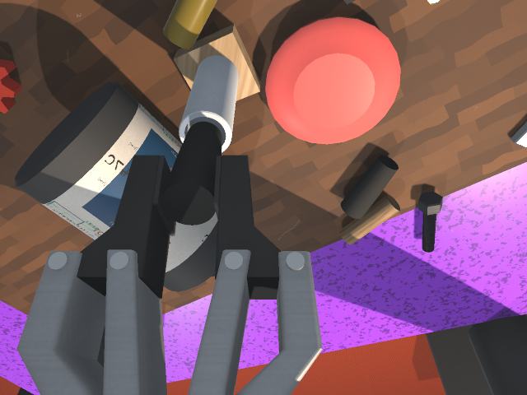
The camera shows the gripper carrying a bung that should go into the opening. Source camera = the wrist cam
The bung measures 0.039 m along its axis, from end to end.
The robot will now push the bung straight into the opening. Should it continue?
Not yet. Swing the bung's tail end 3° to the far side, pivoting on its leading end. Then slide it straight in.
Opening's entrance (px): [205, 135]
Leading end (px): [204, 137]
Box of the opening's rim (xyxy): [184, 116, 225, 152]
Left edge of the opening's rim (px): [184, 130]
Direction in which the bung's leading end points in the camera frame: [0.00, -0.62, 0.79]
